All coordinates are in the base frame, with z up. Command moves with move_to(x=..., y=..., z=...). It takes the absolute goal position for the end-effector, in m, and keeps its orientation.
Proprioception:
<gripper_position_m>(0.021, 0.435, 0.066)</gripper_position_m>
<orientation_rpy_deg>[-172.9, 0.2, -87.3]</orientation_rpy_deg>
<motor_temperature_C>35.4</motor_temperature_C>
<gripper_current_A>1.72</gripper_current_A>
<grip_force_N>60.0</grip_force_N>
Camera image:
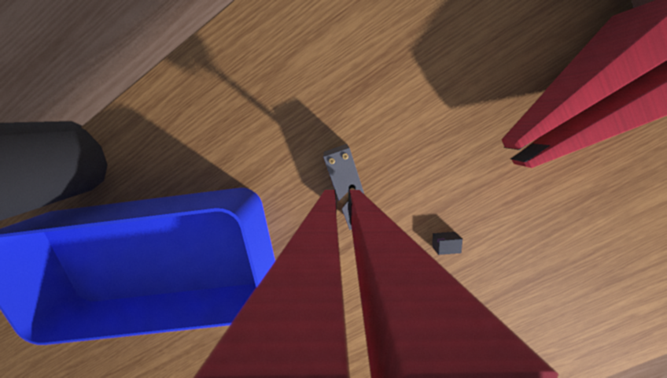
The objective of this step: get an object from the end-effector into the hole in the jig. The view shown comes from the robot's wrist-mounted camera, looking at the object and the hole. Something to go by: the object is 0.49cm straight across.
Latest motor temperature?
35.4 C
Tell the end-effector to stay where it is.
move_to(x=0.021, y=0.435, z=0.066)
